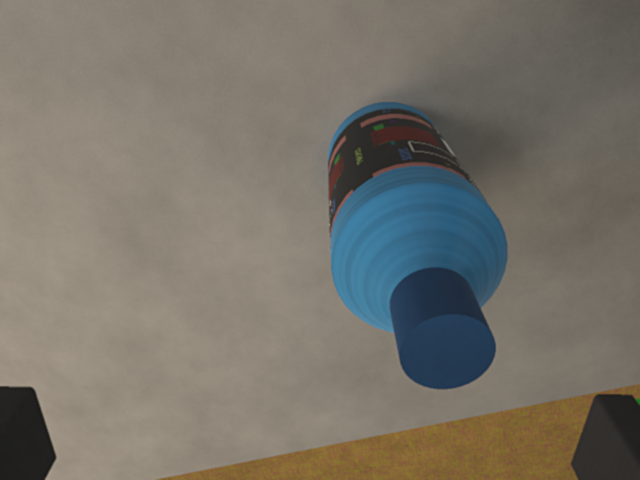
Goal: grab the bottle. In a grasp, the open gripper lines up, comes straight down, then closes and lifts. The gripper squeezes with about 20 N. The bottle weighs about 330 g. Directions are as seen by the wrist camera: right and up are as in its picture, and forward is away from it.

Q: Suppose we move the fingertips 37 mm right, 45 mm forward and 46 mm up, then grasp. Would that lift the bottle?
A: No.
